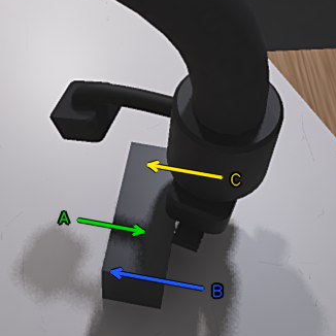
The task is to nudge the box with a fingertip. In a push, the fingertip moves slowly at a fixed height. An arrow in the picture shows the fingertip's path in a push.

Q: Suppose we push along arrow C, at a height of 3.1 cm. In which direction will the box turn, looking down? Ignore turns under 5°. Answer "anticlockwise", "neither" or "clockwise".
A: anticlockwise
